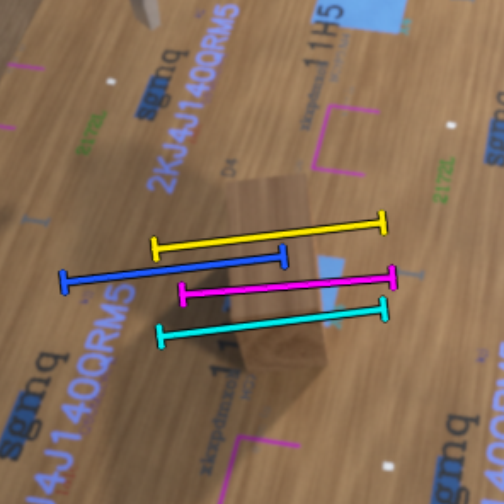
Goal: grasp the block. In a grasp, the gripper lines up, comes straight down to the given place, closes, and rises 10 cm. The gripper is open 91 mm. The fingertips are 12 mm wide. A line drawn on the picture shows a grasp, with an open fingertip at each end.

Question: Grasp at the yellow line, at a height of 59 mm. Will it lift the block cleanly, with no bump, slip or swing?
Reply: No
